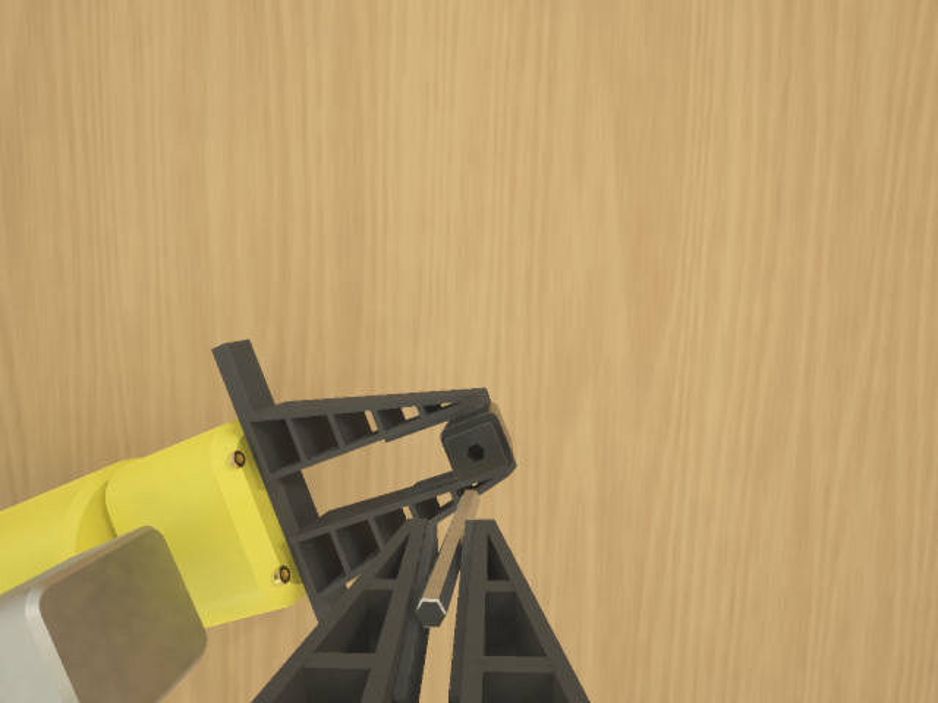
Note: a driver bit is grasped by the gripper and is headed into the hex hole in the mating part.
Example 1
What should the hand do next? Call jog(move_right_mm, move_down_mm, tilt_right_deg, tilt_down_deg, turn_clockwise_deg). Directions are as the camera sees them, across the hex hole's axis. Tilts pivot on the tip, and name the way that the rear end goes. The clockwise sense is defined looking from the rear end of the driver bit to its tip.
jog(-0.1, -2.8, 3, -1, -21)
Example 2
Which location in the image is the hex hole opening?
x=476, y=452
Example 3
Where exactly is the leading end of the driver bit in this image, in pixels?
x=470, y=498
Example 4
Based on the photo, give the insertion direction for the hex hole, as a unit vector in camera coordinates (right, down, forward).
[0.05, -0.01, 1.00]
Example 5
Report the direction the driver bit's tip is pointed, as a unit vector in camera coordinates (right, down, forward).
[0.10, -0.02, 0.99]
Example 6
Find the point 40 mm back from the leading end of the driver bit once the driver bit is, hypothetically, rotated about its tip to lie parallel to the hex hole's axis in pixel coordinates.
x=453, y=597
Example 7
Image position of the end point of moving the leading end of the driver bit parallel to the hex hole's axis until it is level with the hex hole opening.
x=476, y=465
